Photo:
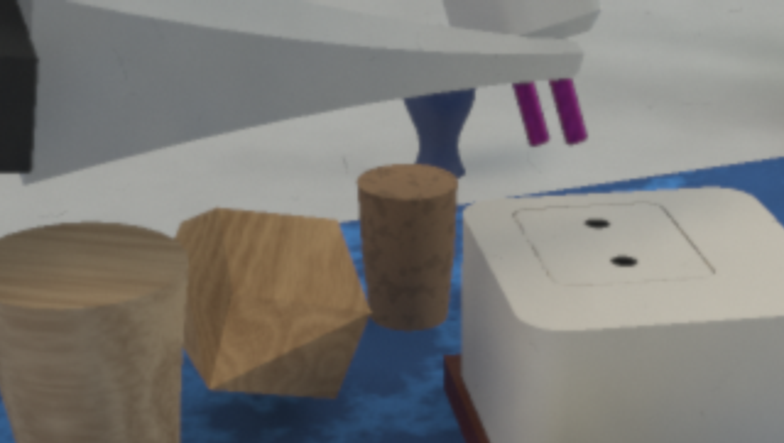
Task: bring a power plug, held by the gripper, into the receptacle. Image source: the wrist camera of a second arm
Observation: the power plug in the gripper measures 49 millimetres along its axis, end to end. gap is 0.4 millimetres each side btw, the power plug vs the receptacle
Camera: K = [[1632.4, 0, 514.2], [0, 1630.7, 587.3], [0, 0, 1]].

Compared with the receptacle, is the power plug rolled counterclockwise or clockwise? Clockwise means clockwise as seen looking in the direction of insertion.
counterclockwise

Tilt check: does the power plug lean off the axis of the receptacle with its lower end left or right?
right

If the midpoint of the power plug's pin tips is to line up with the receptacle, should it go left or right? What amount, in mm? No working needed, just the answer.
10.9 mm right

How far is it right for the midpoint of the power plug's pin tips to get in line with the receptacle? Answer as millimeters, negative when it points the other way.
10.9

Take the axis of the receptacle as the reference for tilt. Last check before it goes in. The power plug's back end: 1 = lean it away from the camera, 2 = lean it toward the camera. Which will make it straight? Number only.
2

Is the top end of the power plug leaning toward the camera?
No

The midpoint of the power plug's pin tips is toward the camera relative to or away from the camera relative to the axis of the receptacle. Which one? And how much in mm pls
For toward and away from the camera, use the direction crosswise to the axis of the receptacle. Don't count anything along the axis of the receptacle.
10.7 mm away

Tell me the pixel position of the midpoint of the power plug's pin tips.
(558, 143)

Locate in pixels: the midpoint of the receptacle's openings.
(610, 242)

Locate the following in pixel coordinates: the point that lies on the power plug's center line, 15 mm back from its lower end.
(536, 64)

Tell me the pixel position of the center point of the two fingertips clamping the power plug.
(535, 0)

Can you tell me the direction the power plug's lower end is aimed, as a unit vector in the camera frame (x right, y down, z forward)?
[0.28, 0.90, 0.34]

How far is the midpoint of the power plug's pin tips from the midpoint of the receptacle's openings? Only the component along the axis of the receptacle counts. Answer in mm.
15.0 mm

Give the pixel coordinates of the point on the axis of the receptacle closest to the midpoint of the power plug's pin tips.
(615, 165)

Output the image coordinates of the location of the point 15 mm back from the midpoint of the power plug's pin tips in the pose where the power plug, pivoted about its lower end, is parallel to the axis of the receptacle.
(561, 64)

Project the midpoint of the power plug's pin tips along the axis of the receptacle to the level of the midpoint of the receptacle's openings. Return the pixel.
(555, 218)
